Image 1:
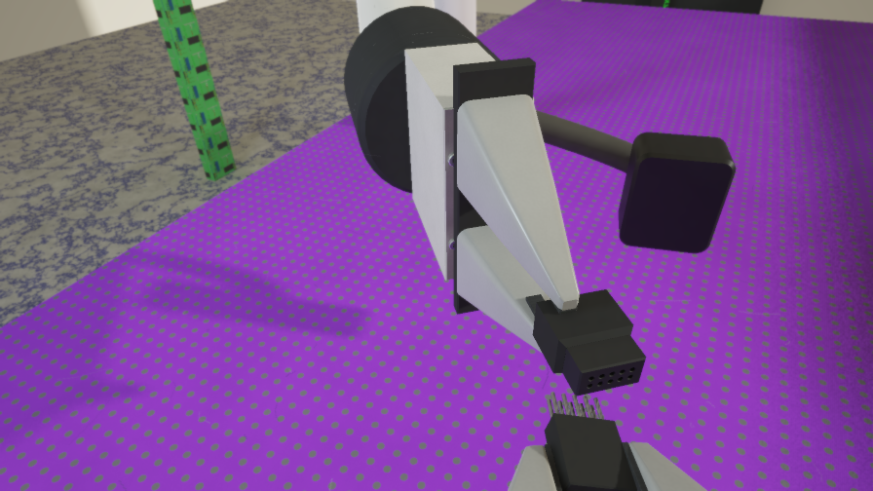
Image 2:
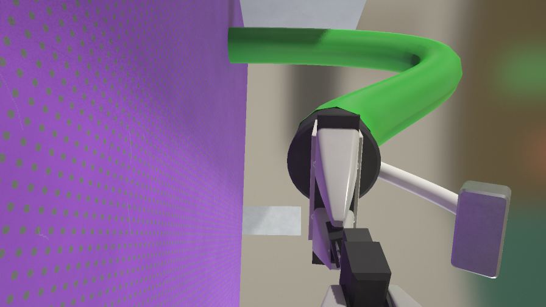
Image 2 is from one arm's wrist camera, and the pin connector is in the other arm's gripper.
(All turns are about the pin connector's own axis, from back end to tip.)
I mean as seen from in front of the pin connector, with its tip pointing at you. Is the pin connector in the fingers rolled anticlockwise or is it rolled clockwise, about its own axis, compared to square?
Anticlockwise
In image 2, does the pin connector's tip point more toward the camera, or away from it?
Toward
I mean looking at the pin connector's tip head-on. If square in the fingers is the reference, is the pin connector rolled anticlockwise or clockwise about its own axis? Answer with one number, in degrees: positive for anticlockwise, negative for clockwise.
14
